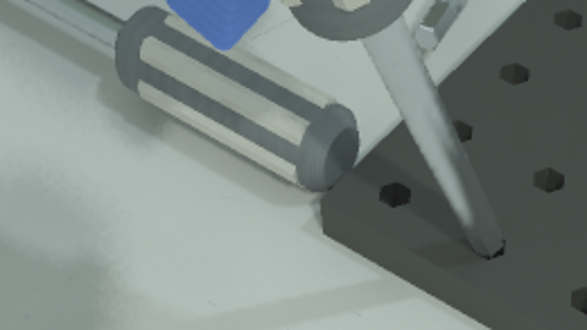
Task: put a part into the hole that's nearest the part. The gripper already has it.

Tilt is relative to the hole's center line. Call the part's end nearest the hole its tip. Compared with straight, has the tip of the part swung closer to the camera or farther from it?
farther
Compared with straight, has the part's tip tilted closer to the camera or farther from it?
Farther from the camera.
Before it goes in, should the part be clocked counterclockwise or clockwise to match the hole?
clockwise
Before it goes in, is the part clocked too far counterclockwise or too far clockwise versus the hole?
counterclockwise
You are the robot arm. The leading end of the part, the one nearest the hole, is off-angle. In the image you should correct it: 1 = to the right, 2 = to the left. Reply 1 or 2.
2
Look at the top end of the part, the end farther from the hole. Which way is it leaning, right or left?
Left
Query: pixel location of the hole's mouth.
(488, 246)
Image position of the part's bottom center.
(488, 242)
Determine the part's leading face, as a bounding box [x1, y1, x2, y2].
[475, 229, 501, 255]
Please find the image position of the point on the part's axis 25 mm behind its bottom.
(461, 188)
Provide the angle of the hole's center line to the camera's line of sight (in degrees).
43
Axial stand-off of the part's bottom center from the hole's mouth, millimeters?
1.4 mm
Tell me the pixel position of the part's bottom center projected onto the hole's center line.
(489, 241)
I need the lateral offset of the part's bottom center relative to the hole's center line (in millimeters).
0.3
